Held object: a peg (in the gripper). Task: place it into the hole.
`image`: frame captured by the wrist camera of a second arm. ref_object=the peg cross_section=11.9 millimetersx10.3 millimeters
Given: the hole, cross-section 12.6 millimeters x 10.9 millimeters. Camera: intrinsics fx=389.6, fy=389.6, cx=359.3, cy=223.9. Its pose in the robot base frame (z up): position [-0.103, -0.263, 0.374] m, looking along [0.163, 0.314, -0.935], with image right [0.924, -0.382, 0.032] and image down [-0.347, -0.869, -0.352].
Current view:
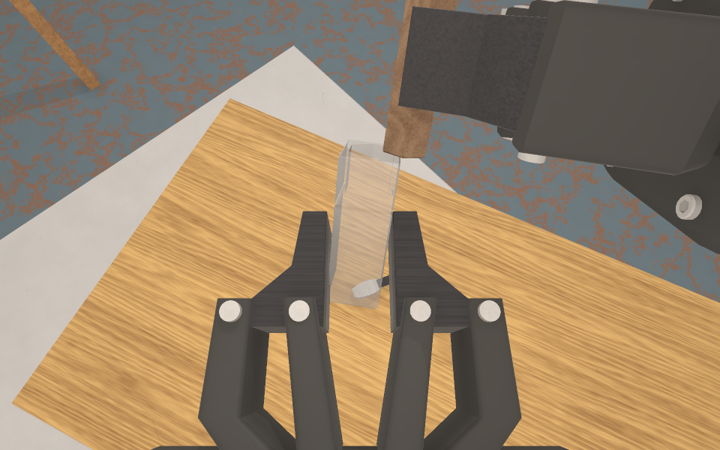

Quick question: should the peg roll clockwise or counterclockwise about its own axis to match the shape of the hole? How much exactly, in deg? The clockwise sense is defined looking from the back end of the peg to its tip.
counterclockwise, 1°

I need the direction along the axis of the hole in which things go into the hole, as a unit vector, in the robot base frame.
[-0.33, -0.59, -0.74]

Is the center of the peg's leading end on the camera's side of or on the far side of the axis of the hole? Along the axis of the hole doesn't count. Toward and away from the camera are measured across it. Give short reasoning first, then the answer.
Tip at [403, 152], hole at [372, 150]
Gap along the axis ≈ 0.2 mm
Pushed straight in, it lands at [403, 152]
Its miss has a component of 1.7 px away from the camera
Scale that way ≈ 1.14 px/mm
Offset = 1.7 / 1.14 = 1.5 mm
Answer: far side

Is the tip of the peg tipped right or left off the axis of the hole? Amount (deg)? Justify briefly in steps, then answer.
Tip at [403, 152]
30 mm back along its center line: [428, 15]
If it were straight, that would be at [425, 15]
The difference has a component of 2.9 px right
At about 4.73 px/mm, that's 2.9 / 4.73 = 0.6 mm
Its back end leans asin(0.6 / 30) = 1° that way, so its tip points left
Answer: left, 1°

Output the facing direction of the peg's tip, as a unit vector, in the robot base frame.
[-0.35, -0.58, -0.74]

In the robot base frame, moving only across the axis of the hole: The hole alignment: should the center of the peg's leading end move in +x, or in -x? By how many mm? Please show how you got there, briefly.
Move right ≈ -7.8 mm, along [0.86, -0.51, 0.03]
Move away from the camera ≈ -1.5 mm, along [0.39, 0.63, -0.67]
x: -7.8 × 0.86 + -1.5 × 0.39 = -7.3 mm
Answer: -x, 7.3 mm

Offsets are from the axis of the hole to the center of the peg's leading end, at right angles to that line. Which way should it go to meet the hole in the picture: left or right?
Left

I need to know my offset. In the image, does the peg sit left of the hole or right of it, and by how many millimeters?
Right of it, 7.8 mm

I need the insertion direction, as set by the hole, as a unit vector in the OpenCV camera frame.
[-0.10, 0.89, 0.45]

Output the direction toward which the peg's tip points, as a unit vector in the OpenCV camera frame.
[-0.12, 0.88, 0.45]

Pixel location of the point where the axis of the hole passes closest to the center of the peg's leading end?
[372, 149]
